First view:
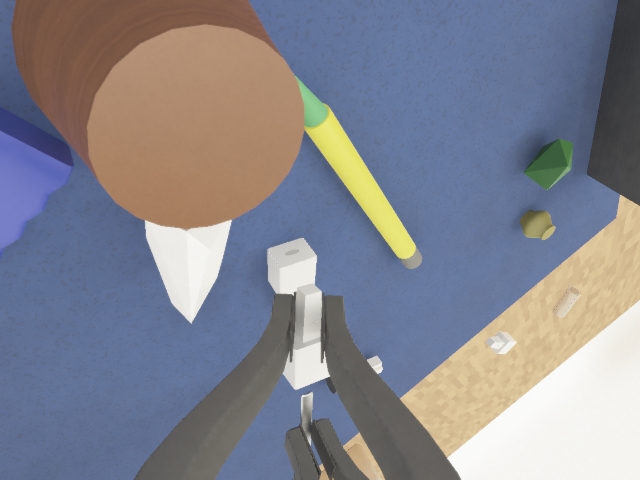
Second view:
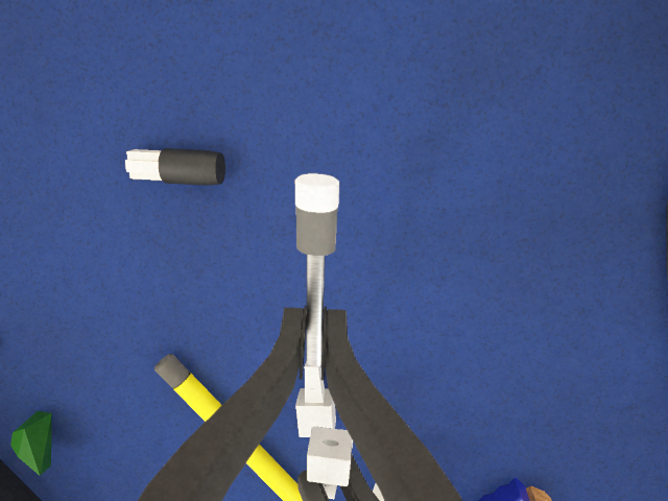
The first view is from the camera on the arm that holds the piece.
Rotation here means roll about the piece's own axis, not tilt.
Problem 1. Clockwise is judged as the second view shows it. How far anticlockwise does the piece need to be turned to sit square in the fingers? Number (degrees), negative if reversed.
+31
